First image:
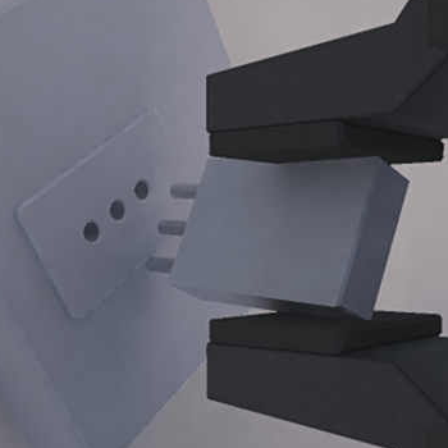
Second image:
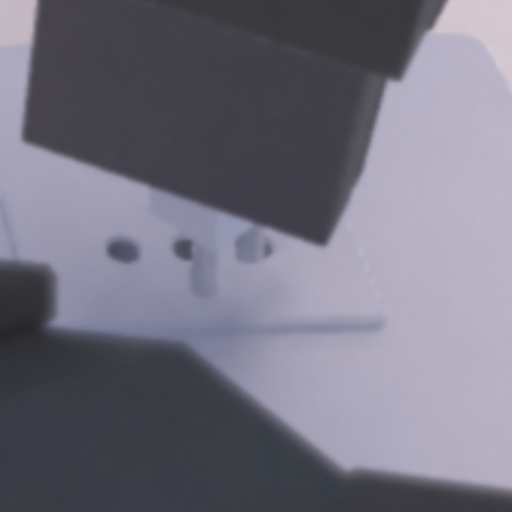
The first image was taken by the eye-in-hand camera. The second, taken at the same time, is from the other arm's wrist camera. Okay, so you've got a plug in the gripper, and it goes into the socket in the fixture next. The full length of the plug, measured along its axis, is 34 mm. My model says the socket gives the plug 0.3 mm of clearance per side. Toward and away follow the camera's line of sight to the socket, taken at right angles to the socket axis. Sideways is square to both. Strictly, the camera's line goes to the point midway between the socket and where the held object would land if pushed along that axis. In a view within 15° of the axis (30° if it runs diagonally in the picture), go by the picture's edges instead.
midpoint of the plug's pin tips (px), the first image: (163, 227)
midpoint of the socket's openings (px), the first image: (119, 210)
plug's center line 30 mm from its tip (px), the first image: (348, 239)
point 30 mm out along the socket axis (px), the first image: (313, 205)
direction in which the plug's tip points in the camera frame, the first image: [-0.71, -0.08, 0.70]
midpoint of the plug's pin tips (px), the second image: (249, 255)
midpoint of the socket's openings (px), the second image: (189, 247)
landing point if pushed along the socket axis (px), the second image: (241, 285)
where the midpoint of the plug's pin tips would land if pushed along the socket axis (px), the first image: (146, 227)
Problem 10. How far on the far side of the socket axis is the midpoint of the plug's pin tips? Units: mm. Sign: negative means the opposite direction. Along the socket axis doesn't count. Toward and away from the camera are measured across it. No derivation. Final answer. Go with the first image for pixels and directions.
4.7
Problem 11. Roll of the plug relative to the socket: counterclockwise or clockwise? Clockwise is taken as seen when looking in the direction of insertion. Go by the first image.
counterclockwise
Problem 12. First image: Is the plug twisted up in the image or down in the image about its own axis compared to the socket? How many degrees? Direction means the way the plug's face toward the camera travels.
down, 36°
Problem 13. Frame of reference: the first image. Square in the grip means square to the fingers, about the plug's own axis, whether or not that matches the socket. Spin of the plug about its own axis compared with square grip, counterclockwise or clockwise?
clockwise
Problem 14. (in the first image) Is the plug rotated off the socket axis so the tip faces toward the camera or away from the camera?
away
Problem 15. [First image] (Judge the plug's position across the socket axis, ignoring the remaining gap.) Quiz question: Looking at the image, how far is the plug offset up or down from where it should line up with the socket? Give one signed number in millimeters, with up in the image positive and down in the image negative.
-2.2 mm
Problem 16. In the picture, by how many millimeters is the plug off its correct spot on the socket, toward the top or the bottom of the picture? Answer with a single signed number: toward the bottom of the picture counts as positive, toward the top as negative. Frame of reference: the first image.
+2.2 mm
